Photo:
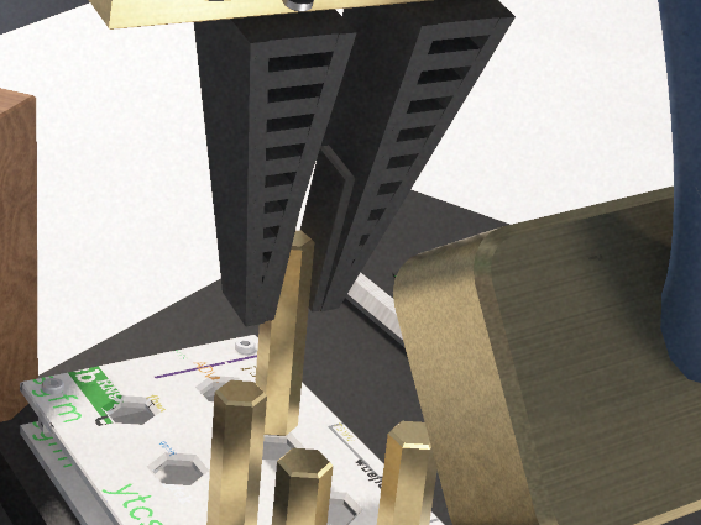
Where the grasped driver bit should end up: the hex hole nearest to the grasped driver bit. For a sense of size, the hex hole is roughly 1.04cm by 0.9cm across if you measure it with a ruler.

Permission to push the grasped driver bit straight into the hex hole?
Yes. It's lined up and straight, so push it straight in.
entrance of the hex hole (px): [274, 445]
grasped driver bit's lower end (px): [274, 426]
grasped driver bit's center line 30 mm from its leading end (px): [285, 299]
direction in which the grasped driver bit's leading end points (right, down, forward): [-0.08, 0.88, 0.46]
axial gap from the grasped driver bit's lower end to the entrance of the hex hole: 4.6 mm
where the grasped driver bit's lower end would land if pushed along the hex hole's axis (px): [273, 444]
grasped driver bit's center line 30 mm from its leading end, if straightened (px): [285, 299]
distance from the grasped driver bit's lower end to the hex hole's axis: 0.3 mm
